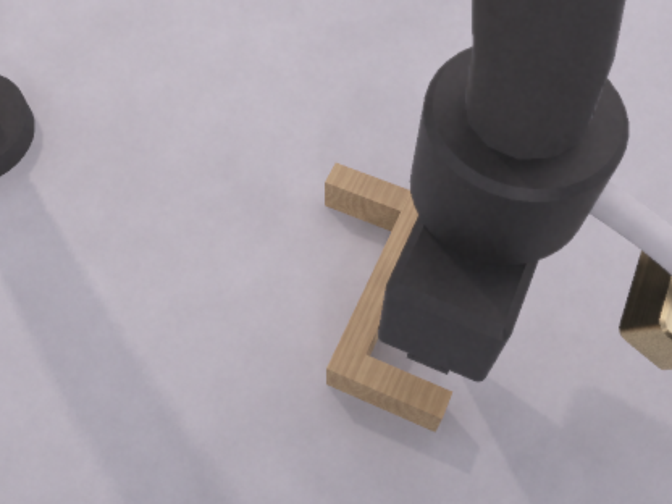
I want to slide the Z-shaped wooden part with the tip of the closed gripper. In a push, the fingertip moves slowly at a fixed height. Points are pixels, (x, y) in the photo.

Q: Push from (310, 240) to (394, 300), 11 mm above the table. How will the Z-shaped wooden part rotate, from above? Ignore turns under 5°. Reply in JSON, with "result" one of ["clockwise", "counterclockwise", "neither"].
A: {"result": "neither"}
